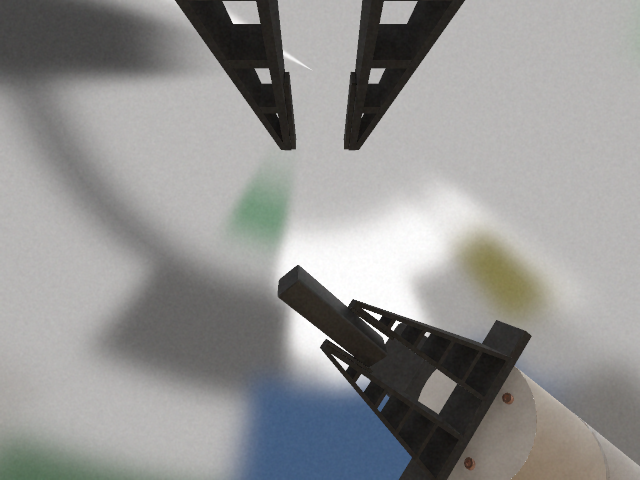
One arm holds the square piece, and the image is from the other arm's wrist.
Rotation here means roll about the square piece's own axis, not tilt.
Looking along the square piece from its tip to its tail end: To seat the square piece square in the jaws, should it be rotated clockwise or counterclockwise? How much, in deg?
28° counterclockwise

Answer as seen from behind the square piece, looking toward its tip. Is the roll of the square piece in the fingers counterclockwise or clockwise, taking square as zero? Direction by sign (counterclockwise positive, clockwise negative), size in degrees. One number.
+28

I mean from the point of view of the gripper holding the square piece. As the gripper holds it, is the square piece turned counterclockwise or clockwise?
Counterclockwise
